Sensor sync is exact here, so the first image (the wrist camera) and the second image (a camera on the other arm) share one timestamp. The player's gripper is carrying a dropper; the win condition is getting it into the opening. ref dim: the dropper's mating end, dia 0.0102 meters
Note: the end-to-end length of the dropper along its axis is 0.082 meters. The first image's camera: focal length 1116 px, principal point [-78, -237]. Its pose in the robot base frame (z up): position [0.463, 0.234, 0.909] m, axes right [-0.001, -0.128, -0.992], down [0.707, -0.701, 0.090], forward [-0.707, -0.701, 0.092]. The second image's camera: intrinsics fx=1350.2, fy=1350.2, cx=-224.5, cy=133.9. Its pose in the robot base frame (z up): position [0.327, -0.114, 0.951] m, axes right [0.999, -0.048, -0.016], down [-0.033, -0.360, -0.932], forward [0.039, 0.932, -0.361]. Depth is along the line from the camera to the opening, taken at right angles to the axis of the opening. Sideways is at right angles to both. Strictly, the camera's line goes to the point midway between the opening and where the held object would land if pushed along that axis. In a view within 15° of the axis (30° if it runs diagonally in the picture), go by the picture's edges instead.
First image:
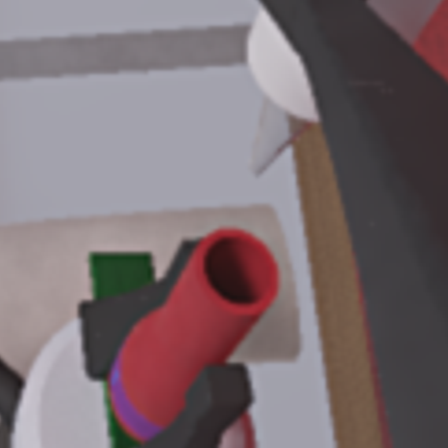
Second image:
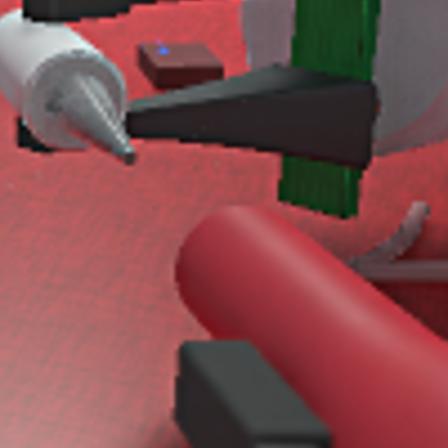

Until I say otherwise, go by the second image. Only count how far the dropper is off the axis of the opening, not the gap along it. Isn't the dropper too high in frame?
Yes

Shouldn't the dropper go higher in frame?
No

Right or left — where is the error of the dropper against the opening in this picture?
Left

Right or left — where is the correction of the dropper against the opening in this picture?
Right
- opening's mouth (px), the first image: [236, 270]
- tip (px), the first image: [255, 168]
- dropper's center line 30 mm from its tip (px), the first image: [302, 81]
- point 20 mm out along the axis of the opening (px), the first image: [263, 229]
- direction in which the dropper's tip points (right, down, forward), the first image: [0.00, 0.67, 0.74]
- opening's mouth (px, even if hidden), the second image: [240, 268]
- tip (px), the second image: [130, 158]
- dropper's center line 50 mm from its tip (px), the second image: [58, 84]
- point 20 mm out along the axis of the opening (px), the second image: [188, 218]
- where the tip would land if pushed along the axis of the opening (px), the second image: [209, 233]
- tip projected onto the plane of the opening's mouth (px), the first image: [209, 248]
